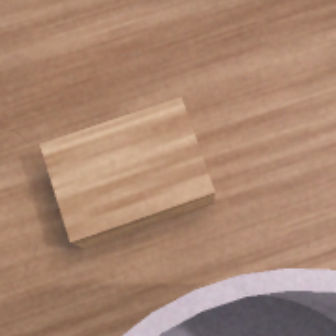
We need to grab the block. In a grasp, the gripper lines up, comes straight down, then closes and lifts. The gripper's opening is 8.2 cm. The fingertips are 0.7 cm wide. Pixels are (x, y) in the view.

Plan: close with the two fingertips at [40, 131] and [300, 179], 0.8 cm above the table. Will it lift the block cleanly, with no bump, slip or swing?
No
